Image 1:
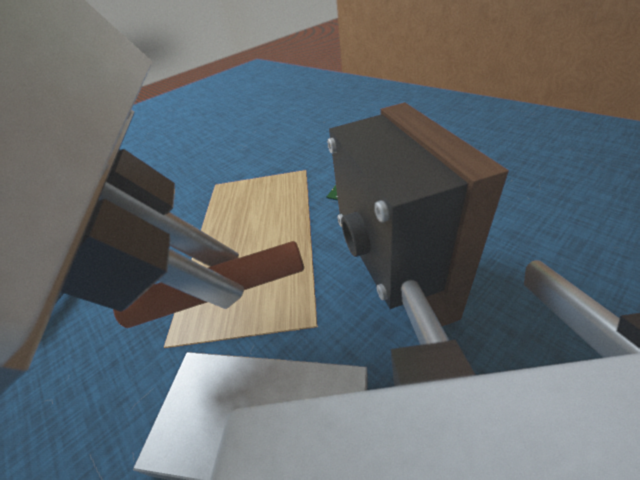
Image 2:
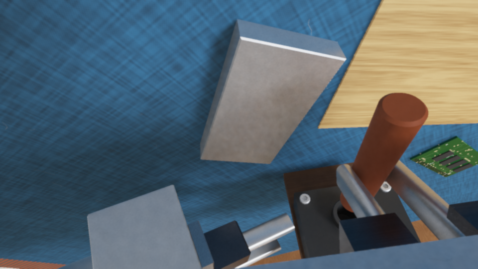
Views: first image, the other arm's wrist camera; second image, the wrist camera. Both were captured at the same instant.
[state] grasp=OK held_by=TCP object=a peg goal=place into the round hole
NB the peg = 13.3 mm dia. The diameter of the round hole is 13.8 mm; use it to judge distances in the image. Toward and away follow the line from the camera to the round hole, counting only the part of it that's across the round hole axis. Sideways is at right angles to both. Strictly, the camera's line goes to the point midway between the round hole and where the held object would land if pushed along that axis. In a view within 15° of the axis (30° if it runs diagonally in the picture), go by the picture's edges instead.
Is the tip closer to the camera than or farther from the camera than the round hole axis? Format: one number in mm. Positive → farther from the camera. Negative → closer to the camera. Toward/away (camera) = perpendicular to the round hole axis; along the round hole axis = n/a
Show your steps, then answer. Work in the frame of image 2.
Image 2: tip at [353, 200], round hole at [349, 213]
Image 1: tip at [300, 255], round hole at [348, 236]
Let g be the gap along the axis, d the offset away from image 2's camera, and s the offset to the right in image 2
s ≈ -1.4 mm
In image 2 it looks 6.7 mm out along the axis: 0.39 g + 0.92 d + 0.01 s = 6.7
In image 1 it looks 21.1 mm out along the axis: 0.98 g + 0.2 d + 0.01 s = 21.1
Solving: g = 22.0 mm, d = -2.0 mm
Final answer: -2.0
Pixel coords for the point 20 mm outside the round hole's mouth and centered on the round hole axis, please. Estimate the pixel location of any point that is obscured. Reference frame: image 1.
[303, 250]
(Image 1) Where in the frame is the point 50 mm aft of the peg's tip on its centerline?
[180, 293]
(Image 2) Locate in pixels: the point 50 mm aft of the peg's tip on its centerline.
[381, 148]
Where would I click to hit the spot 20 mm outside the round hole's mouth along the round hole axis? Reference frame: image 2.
[356, 200]
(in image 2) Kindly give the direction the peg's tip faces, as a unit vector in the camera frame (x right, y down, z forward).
[0.15, 0.58, 0.80]
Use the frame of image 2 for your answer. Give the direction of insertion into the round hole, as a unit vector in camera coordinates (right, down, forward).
[0.15, 0.58, 0.80]
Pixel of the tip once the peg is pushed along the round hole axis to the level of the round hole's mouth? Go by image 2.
[345, 214]
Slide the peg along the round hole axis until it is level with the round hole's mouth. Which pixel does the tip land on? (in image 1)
[350, 239]
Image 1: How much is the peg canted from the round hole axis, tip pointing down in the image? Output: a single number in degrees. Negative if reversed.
0
